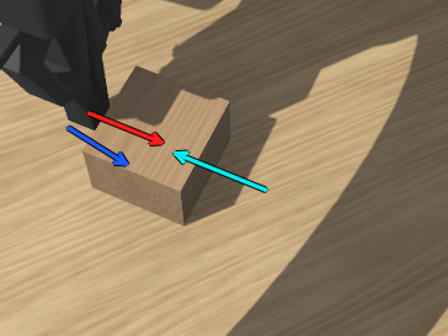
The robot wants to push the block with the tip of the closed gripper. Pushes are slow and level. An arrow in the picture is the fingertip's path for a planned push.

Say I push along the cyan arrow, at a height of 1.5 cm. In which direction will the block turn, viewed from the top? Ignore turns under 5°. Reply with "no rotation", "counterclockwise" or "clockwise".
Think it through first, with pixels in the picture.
The push goes from (265, 189) to (176, 153).
In the picture, it goes mostly left.
The center of mass is at (159, 145).
The push's line passes through the center of mass.
Pushing left, through the center of mass, slides it with almost no turn.
Answer: no rotation
